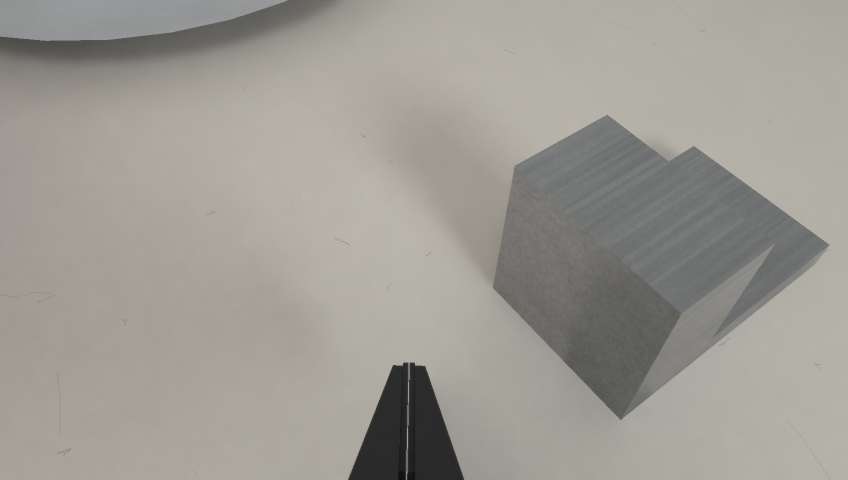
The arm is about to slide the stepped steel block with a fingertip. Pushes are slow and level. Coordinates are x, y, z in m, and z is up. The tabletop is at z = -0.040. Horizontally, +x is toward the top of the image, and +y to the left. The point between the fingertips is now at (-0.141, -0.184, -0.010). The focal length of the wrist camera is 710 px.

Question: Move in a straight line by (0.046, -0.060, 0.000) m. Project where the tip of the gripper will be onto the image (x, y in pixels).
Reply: (650, 233)

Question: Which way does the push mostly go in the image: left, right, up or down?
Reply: right

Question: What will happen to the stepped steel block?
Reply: It slides along with almost no turn.

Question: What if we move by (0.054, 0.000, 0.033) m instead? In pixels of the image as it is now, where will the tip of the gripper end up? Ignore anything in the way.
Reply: (413, 104)

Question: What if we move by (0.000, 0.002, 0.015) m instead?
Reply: (401, 362)

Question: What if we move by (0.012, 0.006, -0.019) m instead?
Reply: (382, 384)

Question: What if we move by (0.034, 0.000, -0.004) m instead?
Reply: (410, 274)
